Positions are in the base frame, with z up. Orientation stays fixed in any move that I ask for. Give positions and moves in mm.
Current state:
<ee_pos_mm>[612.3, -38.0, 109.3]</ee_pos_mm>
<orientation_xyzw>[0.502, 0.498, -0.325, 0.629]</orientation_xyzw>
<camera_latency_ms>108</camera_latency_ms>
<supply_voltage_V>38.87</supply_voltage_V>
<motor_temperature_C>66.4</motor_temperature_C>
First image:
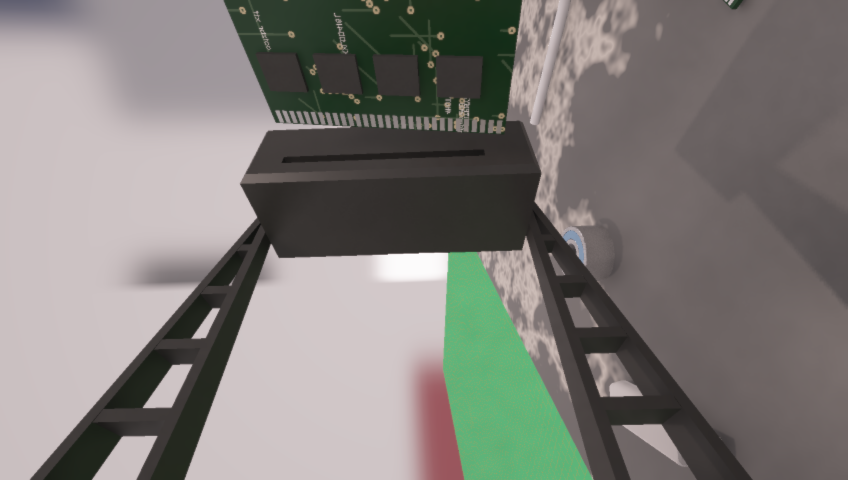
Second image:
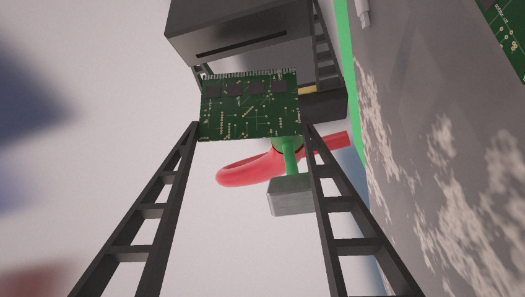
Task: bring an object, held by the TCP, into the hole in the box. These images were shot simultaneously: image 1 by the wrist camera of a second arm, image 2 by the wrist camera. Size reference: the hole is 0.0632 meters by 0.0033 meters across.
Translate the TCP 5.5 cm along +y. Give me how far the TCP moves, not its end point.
[0.0, 55.0, 0.0]
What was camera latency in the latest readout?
108 ms
